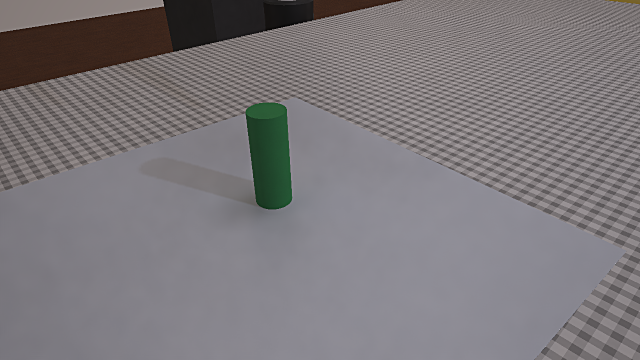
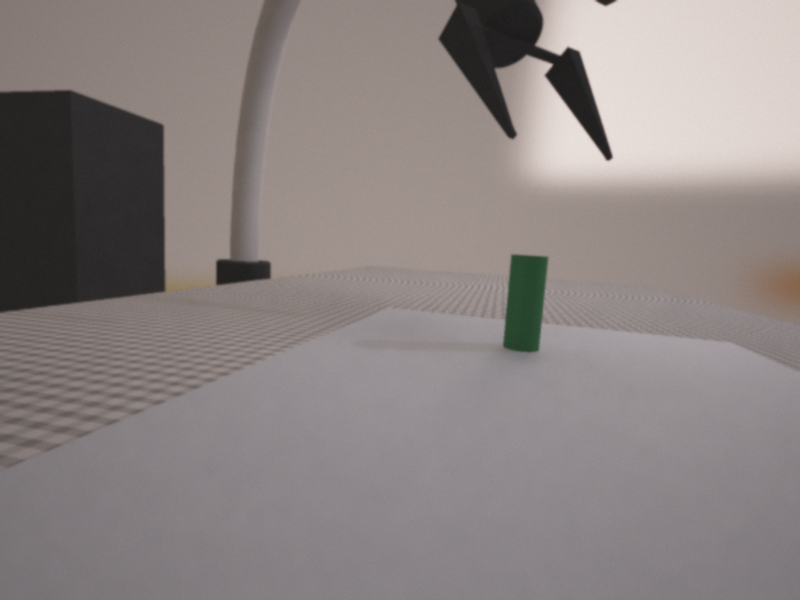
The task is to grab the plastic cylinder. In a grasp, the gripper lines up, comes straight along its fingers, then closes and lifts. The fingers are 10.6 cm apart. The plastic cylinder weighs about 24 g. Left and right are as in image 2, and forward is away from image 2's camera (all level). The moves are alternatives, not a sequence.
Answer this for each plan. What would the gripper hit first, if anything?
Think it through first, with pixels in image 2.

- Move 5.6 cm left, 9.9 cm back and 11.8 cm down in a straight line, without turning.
Path of the gripper's tip: (565, 149) to (512, 314)
Height above the table: 14.5 cm to 2.7 cm
Nothing is in the way.
Answer: Nothing

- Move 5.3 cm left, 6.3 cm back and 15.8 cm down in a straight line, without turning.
Path of the gripper's tip: (565, 149) to (498, 363)
Height above the table: 14.5 cm to -1.3 cm
After 16.3 cm, a finger hits the table at (440, 349).
Answer: The table
